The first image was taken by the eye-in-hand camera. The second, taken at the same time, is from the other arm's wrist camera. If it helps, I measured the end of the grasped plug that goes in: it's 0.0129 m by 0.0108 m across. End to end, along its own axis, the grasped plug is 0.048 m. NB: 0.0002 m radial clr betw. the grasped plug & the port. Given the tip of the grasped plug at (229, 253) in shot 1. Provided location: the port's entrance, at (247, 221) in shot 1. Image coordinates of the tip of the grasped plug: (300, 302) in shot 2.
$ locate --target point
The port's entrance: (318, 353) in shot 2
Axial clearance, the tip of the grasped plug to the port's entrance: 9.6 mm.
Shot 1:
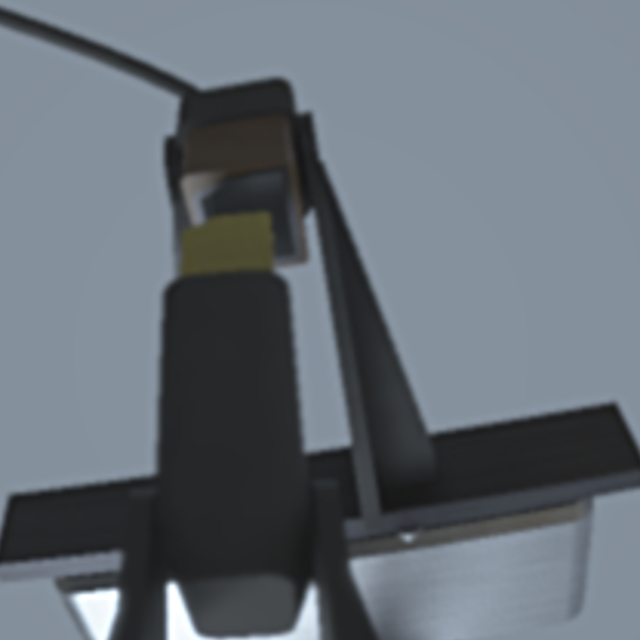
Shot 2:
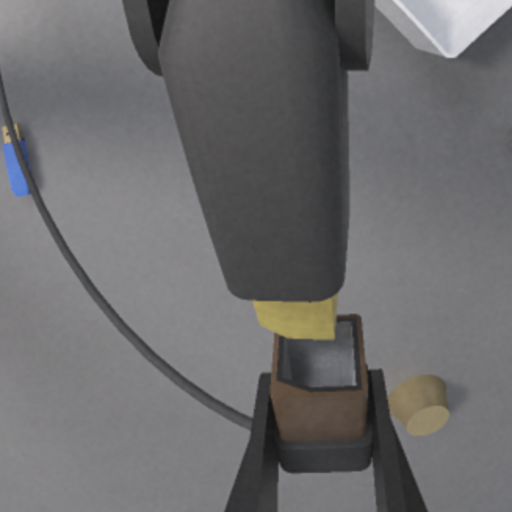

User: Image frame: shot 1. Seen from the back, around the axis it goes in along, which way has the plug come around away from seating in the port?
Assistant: Clockwise

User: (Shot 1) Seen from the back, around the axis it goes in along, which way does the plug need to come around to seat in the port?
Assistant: Counterclockwise

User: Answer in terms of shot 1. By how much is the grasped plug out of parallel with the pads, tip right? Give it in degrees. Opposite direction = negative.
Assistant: 0

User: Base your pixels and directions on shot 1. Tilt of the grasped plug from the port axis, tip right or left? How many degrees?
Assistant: 0 deg

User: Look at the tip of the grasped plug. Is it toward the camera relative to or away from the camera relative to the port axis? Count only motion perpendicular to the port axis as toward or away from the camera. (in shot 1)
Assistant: Toward

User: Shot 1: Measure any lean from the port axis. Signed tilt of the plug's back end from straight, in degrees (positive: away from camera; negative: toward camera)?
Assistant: +9°

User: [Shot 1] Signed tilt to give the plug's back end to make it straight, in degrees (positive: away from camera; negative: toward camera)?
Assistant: -9°
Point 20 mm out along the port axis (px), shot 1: (251, 313)
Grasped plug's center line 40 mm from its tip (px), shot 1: (238, 538)
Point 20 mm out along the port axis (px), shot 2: (311, 254)
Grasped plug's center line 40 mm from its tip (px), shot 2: (262, 33)
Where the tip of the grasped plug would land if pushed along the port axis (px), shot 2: (305, 344)
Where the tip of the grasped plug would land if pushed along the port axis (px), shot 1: (229, 213)
